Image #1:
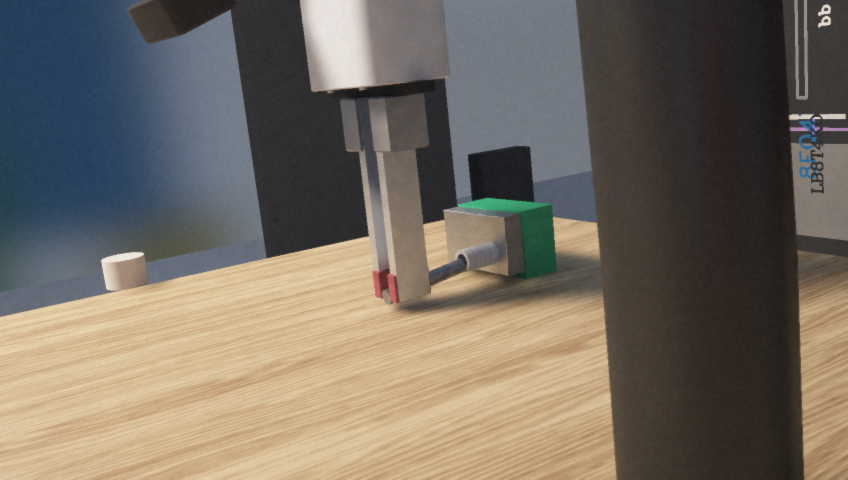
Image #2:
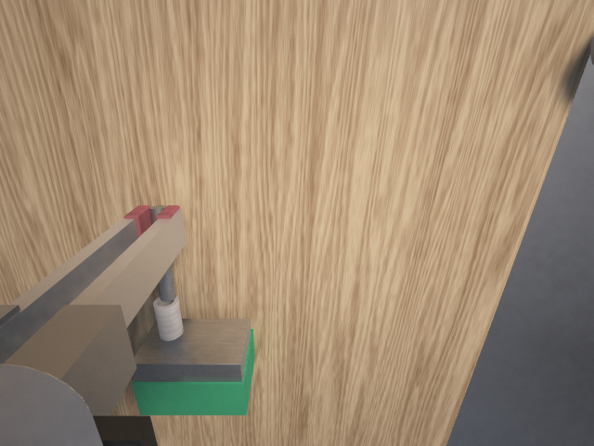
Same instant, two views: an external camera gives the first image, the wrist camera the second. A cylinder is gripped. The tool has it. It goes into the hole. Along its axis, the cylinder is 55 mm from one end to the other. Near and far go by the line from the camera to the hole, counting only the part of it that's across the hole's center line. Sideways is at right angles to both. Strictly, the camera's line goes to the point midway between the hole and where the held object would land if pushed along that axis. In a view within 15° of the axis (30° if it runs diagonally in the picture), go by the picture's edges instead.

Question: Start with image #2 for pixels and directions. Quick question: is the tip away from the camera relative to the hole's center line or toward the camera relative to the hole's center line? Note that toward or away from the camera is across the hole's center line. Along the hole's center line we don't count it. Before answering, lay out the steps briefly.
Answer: Image #2: tip at (168, 297), hole at (165, 301)
Image #1: tip at (460, 265), hole at (462, 261)
Let g be the gap along the axis, d the offset away from image #2's camera, and s the offset to the right in image #2
s ≈ 1.7 mm
In image #2 it looks 1.7 mm out along the axis: 0.82 g + 0.57 d = 1.7
In image #1 it looks 2.2 mm across the axis (down is positive): 0.98 d + 0.17 s = 2.2
Solving: g = 0.7 mm, d = 2.0 mm
Final answer: Away

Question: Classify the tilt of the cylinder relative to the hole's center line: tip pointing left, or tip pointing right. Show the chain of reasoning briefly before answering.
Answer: Tip at (168, 297)
50 mm back along its center line: (159, 216)
If it were straight, that would be at (154, 220)
The difference has a component of 5.7 px right
At about 2.0 px/mm, that's 5.7 / 2.0 = 2.8 mm
Its back end leans asin(2.8 / 50) = 3° that way, so its tip points left
Final answer: Left

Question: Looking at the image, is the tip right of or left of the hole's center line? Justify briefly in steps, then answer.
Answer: Tip at (168, 297), hole at (165, 301)
Gap along the axis ≈ 0.7 mm
Pushed straight in, it lands at (168, 298)
Its miss has a component of 3.2 px right
Scale that way ≈ 1.86 px/mm
Offset = 3.2 / 1.86 = 1.7 mm
Final answer: Right

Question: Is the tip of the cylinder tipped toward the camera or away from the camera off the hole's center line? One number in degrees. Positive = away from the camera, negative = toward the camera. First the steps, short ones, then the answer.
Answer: If it were straight, the cylinder would be seen about 56° from end-on
It's seen about 62° from end-on
Its back end leans 62 - 56 = 6° away from the camera, so its tip points toward the camera
Final answer: -6
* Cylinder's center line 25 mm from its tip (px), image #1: (428, 279)
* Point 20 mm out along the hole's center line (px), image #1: (435, 268)
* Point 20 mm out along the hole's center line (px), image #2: (160, 272)
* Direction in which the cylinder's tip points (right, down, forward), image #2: [0.00, 0.97, 0.26]
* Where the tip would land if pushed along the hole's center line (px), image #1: (461, 265)

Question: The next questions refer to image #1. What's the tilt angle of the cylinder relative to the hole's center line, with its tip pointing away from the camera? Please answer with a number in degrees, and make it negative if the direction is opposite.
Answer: -2
